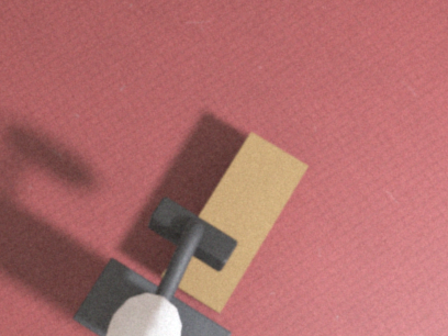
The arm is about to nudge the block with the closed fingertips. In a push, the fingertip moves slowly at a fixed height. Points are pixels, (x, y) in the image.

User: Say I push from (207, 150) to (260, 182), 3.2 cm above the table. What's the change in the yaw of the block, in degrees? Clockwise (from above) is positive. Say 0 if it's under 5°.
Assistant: 22
